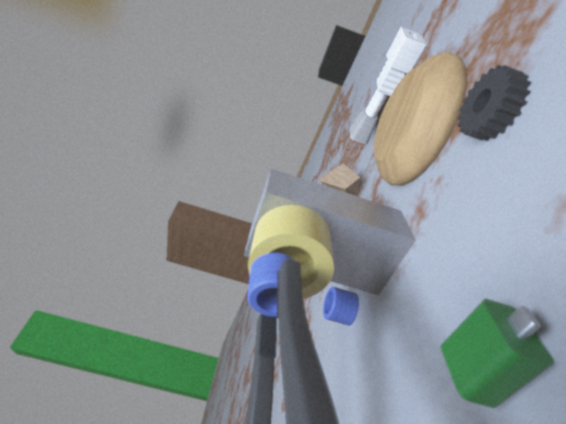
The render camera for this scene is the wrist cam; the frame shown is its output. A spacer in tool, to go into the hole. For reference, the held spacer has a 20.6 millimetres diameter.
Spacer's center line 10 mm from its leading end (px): (274, 289)
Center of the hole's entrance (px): (290, 268)
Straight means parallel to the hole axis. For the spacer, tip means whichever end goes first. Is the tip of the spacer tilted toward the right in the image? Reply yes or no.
no
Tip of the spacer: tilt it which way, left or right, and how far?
4° to the right
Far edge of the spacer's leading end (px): (273, 287)
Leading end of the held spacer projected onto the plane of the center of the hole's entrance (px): (275, 266)
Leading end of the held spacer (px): (274, 271)
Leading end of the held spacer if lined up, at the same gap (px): (290, 273)
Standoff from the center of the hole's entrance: 3.2 mm
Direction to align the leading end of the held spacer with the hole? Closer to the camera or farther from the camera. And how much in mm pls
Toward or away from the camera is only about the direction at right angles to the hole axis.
0.7 mm farther
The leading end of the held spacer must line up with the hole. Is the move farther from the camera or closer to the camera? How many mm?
0.7 mm farther
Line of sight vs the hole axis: 40°
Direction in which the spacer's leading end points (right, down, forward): [0.01, -0.55, 0.84]
